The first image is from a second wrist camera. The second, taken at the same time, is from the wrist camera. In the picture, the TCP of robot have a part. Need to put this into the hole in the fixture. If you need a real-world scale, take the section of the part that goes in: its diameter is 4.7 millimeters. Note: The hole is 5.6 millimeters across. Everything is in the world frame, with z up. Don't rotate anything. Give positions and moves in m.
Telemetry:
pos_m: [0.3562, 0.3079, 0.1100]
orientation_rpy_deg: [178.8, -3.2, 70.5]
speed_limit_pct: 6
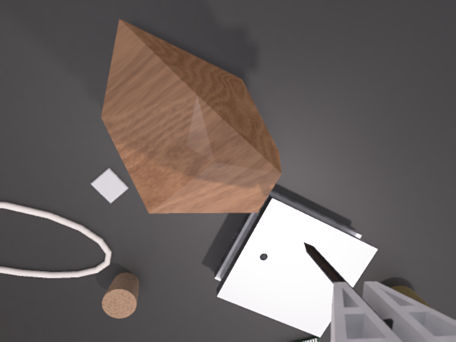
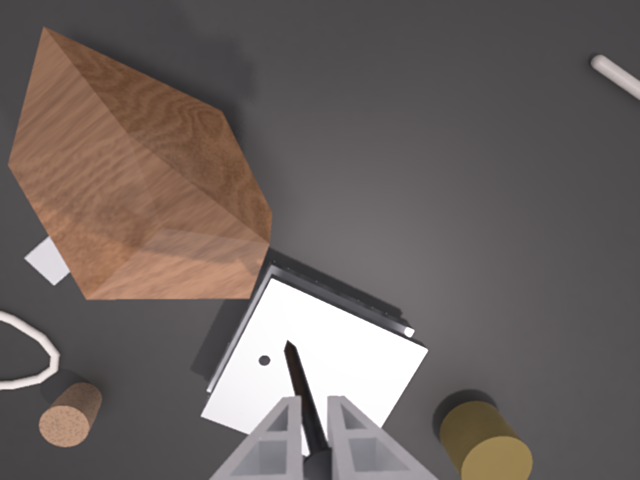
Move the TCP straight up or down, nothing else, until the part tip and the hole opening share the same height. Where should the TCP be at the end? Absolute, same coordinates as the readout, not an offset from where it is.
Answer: [0.3562, 0.3079, 0.0671]
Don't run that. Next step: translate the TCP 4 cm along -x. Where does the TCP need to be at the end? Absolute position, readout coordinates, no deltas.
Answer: [0.3162, 0.3079, 0.1100]
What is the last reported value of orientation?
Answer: [178.8, -3.2, 70.5]
